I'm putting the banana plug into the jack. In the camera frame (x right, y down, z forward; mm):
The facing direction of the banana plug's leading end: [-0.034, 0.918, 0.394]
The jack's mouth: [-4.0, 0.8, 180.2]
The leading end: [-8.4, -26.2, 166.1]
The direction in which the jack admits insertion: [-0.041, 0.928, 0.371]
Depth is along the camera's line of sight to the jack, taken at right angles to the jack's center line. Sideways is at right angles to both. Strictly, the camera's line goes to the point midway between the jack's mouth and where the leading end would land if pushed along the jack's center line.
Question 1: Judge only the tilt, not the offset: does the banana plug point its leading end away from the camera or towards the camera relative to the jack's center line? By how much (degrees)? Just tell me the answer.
1° away

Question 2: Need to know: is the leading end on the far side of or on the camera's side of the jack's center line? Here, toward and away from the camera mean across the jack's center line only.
Camera's side

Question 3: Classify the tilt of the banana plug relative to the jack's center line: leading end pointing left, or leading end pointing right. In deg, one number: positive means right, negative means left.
0

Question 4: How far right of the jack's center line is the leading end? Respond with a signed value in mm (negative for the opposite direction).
-5.8
